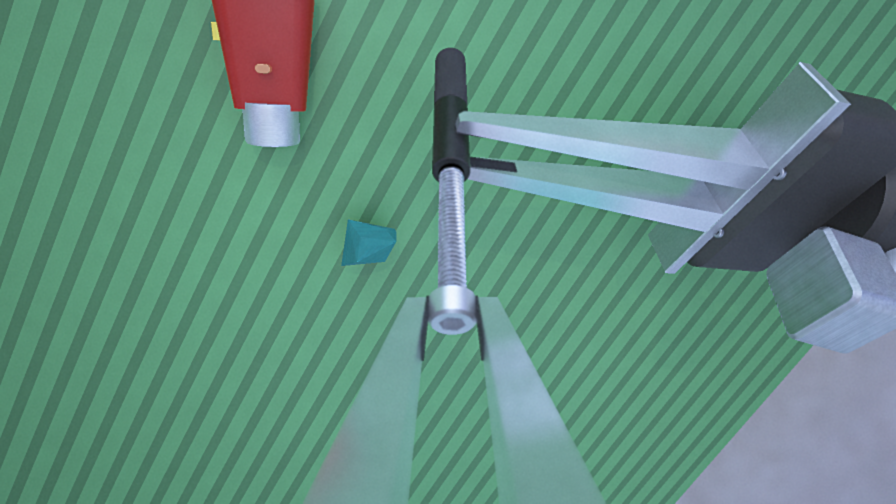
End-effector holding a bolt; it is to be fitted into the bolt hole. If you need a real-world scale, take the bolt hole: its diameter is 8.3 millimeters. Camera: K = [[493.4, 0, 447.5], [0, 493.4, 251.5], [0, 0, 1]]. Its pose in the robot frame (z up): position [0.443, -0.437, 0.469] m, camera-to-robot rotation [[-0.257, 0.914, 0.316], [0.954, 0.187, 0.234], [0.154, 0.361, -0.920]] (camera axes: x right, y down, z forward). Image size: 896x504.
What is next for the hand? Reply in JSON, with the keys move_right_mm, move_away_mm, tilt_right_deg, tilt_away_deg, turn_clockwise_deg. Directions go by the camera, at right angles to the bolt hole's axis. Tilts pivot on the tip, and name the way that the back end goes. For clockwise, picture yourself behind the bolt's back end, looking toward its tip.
{"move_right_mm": 0.0, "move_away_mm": 0.1, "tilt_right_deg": 0, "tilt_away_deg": 0, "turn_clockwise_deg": 0}
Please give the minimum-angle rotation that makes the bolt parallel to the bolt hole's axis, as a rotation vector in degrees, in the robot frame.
[0, 0, 0]
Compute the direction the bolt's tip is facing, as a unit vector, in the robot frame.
[-0.51, 0.00, -0.86]
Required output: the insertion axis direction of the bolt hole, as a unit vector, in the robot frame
[-0.51, 0.00, -0.86]
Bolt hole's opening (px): (451, 172)
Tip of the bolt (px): (451, 176)
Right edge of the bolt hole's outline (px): (463, 172)
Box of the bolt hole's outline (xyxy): [438, 162, 463, 181]
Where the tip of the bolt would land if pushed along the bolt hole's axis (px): (451, 172)
